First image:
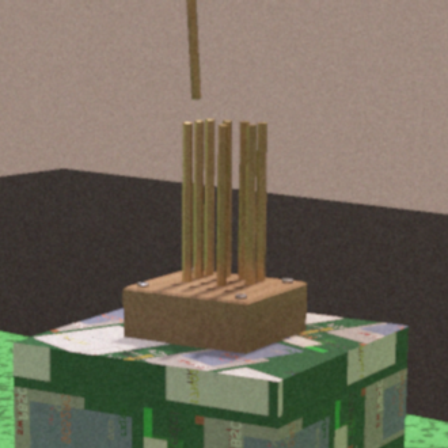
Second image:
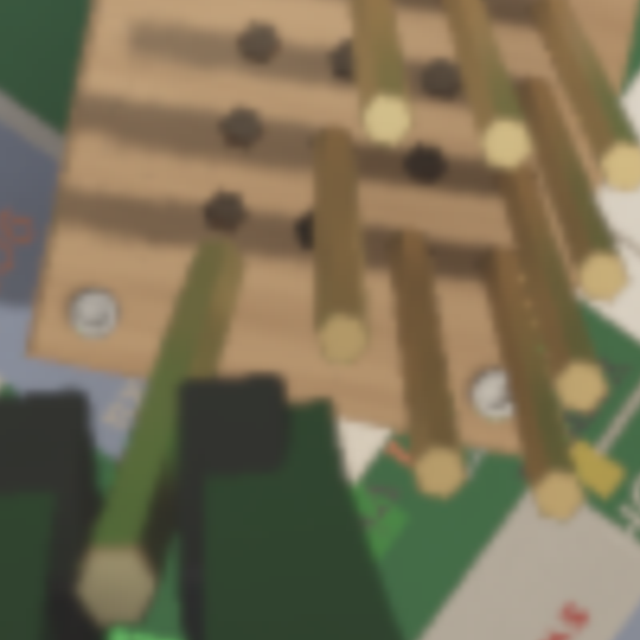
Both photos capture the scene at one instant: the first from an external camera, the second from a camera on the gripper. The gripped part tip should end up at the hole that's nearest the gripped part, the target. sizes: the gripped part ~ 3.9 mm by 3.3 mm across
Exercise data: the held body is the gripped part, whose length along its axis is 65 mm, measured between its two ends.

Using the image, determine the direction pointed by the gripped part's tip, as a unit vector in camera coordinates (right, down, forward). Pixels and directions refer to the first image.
[0.05, 0.97, 0.23]
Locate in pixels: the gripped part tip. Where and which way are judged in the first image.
(196, 99)
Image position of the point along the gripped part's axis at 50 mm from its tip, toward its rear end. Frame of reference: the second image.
(148, 485)
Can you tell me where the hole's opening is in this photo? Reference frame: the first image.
(193, 286)
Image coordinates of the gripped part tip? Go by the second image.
(217, 265)
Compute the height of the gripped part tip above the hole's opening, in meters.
0.071 m
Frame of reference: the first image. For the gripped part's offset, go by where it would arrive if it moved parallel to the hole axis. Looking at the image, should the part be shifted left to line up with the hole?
Yes
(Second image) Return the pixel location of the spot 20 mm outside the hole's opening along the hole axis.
(255, 87)
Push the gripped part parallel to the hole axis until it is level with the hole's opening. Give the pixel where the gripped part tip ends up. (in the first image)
(195, 287)
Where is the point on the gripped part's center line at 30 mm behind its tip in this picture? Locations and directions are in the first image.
(192, 16)
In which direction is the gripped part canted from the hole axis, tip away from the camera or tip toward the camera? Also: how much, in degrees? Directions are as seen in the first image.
away, 1°
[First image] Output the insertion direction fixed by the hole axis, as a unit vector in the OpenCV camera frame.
[-0.01, 0.98, 0.21]
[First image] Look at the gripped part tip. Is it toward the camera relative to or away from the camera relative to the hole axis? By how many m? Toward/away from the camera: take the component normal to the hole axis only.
toward, 0.002 m
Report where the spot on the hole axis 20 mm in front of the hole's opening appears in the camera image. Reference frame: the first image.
(193, 234)
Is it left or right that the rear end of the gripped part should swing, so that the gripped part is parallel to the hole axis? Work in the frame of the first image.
right
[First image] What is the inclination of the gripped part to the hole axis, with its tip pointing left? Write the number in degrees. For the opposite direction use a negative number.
-3
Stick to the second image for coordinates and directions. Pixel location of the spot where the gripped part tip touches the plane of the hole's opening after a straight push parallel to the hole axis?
(240, 60)
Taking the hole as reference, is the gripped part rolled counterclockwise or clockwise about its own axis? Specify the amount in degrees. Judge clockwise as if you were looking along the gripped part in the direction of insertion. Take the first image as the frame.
Can't tell exactly from this view: probably between 6° counterclockwise and 40° counterclockwise. A closer look or another angle would help.
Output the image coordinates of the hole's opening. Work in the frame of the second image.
(259, 42)
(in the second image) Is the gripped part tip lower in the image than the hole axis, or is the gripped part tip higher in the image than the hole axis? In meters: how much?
lower, 0.002 m
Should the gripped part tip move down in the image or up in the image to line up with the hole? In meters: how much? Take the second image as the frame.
up, 0.002 m
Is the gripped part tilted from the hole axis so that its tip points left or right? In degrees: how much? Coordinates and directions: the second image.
right, 2°
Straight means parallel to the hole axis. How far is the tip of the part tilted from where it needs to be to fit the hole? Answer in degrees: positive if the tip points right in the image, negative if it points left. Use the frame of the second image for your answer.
+2°
